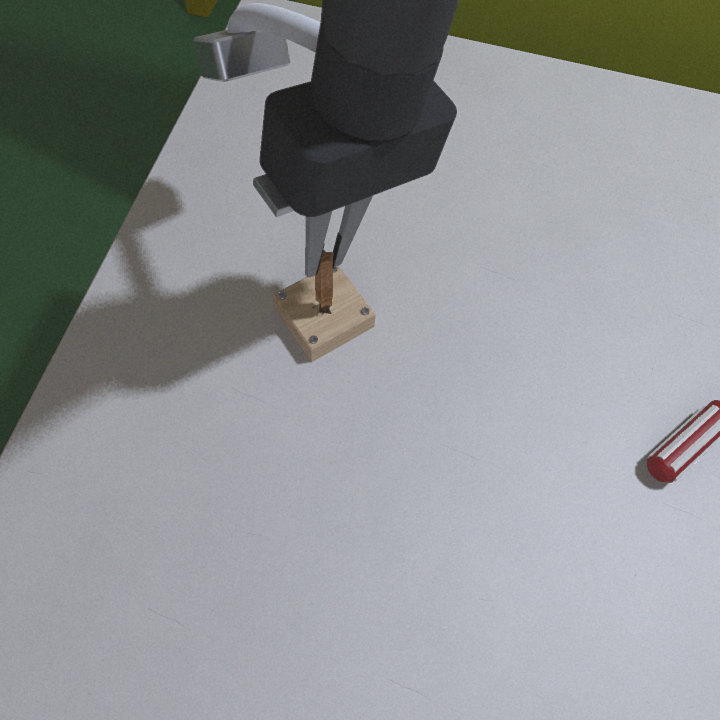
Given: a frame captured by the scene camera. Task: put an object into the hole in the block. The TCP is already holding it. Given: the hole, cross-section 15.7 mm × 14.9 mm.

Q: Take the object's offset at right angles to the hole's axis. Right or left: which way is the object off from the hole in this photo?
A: It's off to the right.

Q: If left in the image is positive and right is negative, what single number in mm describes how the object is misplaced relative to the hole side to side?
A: -1.5 mm

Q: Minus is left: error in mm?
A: 1.5 mm

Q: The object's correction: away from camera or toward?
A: Away from the camera.

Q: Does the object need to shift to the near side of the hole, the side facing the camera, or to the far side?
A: far

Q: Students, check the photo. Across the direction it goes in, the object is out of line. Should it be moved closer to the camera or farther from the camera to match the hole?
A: Farther
